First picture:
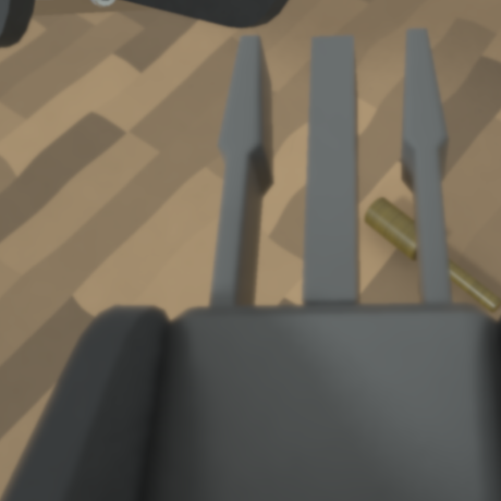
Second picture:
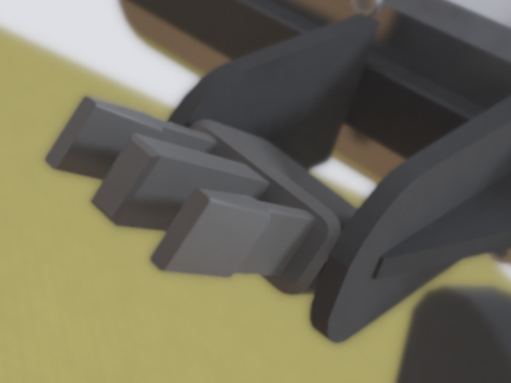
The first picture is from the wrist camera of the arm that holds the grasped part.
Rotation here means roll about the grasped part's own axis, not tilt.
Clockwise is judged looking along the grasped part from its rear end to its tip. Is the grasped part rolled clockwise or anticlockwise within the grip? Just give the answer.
Anticlockwise
